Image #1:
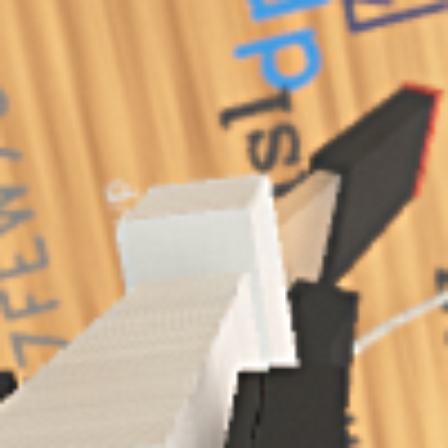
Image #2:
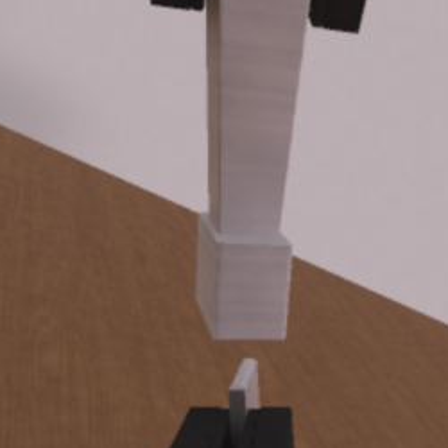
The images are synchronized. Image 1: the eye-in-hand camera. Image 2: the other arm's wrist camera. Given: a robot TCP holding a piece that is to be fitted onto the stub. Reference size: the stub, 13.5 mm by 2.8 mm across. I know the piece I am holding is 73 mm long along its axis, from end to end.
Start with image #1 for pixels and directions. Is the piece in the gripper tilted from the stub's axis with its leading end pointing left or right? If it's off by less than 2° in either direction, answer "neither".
left

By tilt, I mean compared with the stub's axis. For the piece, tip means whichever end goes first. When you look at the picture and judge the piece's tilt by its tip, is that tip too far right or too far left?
The tip is too far left.
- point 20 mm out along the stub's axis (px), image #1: [197, 340]
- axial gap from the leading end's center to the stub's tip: 9 mm
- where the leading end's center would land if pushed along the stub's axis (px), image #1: [247, 273]
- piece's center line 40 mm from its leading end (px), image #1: [156, 424]
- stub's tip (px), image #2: [242, 371]
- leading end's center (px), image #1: [225, 294]

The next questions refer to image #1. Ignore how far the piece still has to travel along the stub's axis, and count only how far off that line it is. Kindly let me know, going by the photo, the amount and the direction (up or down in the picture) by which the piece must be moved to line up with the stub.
Down, 2 mm

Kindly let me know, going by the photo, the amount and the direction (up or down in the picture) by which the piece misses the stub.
Up, 2 mm
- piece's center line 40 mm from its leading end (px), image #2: [251, 73]
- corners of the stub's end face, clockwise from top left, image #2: [244, 358], [252, 358], [240, 384], [232, 384]

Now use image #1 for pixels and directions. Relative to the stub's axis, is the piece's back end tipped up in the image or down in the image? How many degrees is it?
down, 1°
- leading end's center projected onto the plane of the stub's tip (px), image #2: [241, 367]
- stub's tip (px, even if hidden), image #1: [248, 291]

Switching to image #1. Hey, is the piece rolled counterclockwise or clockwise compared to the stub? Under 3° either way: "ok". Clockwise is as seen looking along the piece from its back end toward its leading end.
counterclockwise

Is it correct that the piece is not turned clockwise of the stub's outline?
Yes
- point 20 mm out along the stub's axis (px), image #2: [234, 259]
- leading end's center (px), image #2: [238, 318]

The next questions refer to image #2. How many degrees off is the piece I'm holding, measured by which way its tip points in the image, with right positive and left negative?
-7°

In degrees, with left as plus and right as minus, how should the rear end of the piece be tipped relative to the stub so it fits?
+7°
